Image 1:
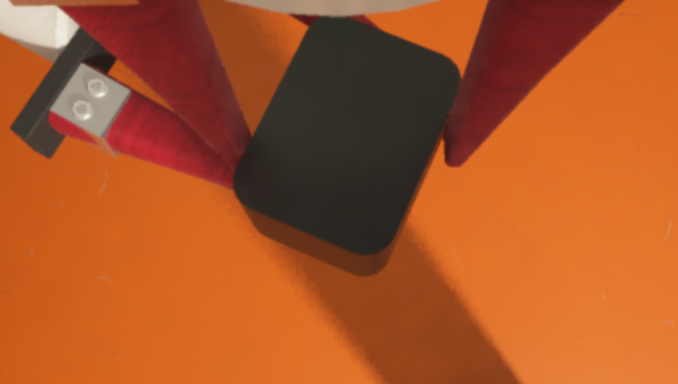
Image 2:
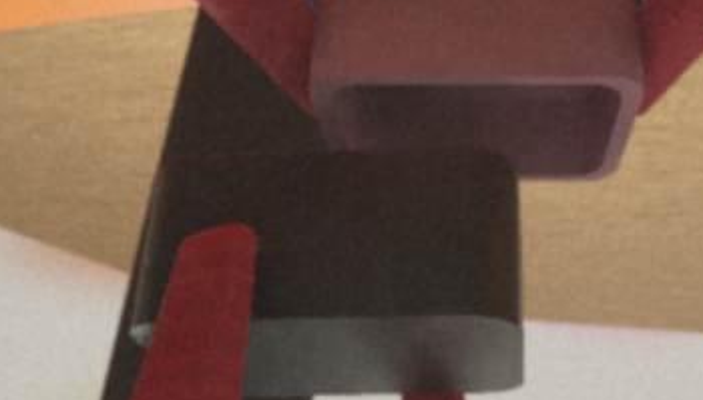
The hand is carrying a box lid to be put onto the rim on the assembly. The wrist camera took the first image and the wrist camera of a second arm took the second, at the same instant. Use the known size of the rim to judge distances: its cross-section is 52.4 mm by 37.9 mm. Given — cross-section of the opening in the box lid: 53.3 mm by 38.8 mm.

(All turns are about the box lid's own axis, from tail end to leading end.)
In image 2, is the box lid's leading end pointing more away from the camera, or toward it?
away
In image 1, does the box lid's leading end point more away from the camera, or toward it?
away
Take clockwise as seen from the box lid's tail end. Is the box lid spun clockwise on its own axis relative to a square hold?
yes
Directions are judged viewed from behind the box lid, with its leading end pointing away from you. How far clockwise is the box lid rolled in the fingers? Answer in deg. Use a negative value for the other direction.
25
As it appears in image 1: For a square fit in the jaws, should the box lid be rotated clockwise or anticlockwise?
anticlockwise
